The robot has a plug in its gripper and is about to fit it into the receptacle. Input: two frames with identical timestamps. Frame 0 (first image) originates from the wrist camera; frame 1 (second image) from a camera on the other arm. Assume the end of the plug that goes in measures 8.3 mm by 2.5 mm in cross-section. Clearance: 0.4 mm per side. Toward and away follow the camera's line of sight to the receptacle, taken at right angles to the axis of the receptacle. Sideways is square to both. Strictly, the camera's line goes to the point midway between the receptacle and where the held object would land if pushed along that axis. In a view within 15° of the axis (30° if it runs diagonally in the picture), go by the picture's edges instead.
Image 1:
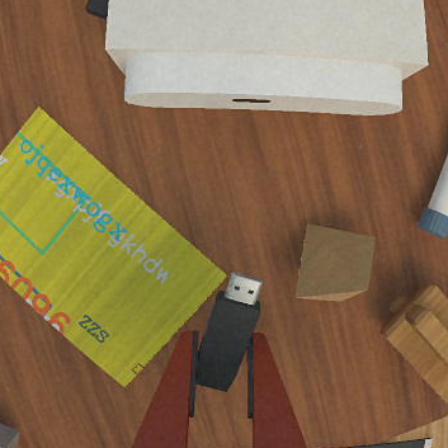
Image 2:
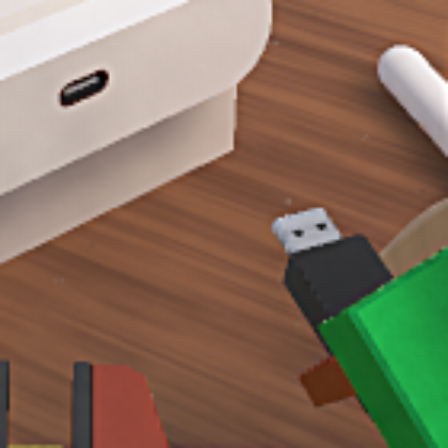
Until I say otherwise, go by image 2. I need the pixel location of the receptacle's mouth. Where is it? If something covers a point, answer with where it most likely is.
(83, 88)

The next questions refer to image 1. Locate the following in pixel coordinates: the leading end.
(247, 276)

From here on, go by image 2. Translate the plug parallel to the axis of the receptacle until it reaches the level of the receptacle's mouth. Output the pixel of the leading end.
(84, 84)

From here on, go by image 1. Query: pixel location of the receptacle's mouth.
(251, 100)

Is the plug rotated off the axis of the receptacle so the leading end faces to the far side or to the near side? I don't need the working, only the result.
near side

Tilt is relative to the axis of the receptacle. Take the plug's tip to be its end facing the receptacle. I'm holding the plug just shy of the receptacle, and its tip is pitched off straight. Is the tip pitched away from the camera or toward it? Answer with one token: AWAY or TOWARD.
TOWARD

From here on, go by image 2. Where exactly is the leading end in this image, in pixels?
(296, 217)

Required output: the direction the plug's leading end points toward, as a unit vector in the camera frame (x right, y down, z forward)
[-0.39, -0.60, 0.70]

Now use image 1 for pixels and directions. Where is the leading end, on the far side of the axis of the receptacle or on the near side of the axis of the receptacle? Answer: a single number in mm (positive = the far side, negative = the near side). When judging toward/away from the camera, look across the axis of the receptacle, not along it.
-0.7

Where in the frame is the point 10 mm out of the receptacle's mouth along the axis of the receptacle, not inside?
(250, 139)

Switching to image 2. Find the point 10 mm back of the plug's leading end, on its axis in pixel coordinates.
(333, 273)

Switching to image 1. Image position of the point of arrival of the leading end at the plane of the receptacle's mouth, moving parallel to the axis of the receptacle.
(251, 100)

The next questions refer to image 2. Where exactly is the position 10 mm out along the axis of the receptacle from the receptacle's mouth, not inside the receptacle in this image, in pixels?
(127, 115)

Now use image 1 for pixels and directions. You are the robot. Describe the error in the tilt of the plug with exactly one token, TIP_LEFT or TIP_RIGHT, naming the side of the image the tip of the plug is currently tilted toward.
TIP_RIGHT

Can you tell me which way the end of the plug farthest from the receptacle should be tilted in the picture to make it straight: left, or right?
Right

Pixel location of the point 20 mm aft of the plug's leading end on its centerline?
(225, 340)
